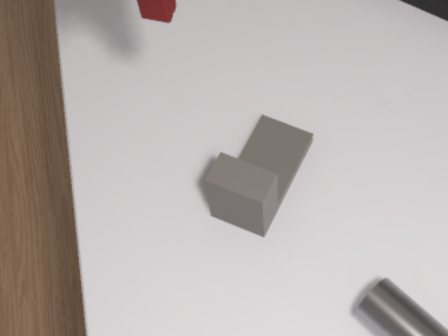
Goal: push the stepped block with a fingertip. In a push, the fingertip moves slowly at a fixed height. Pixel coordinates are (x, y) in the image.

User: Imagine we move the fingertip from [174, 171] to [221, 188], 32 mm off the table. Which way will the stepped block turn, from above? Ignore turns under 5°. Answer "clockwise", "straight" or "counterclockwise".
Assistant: counterclockwise
